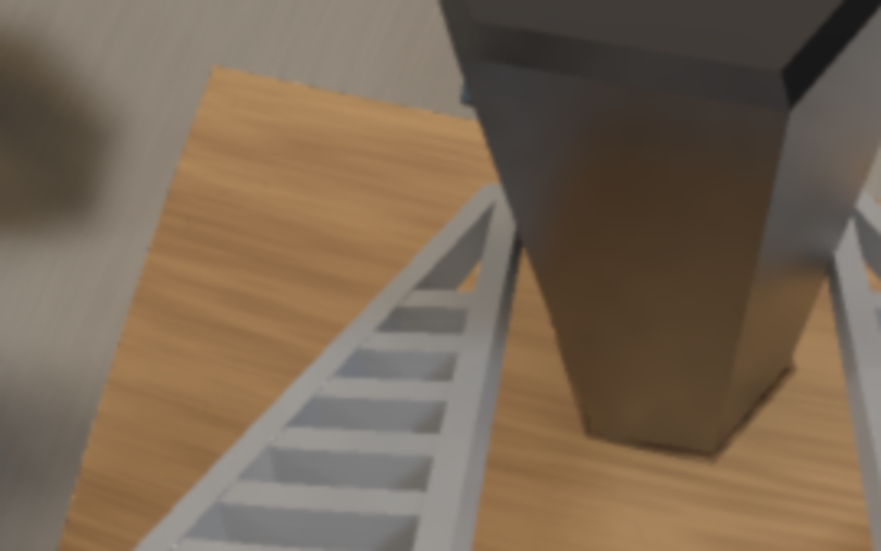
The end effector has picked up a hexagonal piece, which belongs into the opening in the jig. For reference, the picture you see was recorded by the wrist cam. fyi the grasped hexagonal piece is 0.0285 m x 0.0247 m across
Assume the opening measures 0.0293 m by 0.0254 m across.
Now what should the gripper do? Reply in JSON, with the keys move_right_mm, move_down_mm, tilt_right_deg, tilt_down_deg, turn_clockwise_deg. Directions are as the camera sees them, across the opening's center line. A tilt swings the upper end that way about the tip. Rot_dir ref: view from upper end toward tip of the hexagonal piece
{"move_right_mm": 0.1, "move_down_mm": -0.4, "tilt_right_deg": 0, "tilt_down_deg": 1, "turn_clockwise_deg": 2}
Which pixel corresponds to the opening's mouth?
[672, 345]
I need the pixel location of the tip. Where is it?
[672, 344]
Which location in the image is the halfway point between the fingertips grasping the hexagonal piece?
[672, 204]
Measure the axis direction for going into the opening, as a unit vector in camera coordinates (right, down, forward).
[0.00, 0.43, 0.90]
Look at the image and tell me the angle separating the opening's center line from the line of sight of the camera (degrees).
12°
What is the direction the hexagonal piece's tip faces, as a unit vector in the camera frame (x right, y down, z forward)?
[0.00, 0.44, 0.90]
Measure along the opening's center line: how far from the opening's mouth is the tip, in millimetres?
Unclear from nearly end-on: probably 0 to 16 mm. A look from the side would settle it.
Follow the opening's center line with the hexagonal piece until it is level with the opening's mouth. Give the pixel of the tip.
[672, 349]
